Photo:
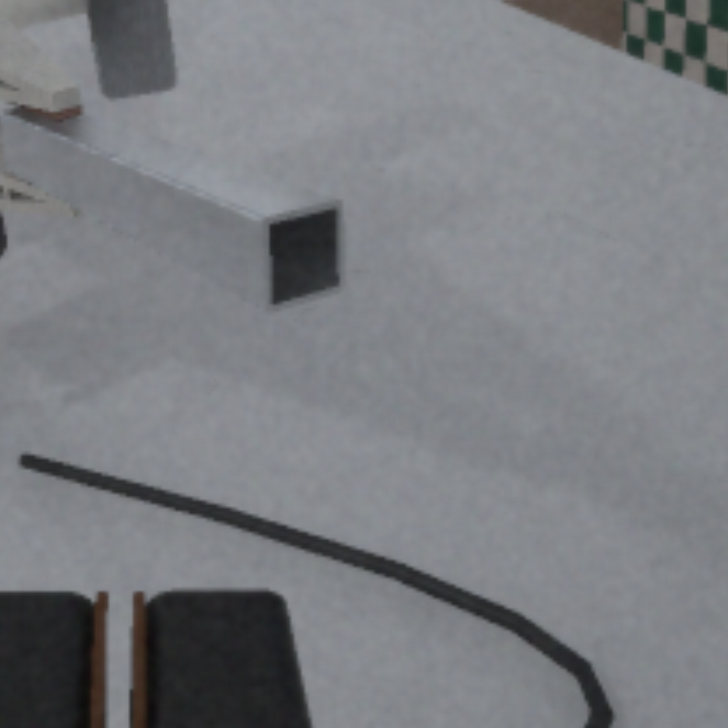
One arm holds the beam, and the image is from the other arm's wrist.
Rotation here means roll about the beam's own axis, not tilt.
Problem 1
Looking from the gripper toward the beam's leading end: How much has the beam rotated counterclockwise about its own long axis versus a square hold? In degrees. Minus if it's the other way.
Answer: 6
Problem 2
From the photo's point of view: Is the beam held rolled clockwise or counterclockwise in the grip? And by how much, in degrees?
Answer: 6 degrees clockwise
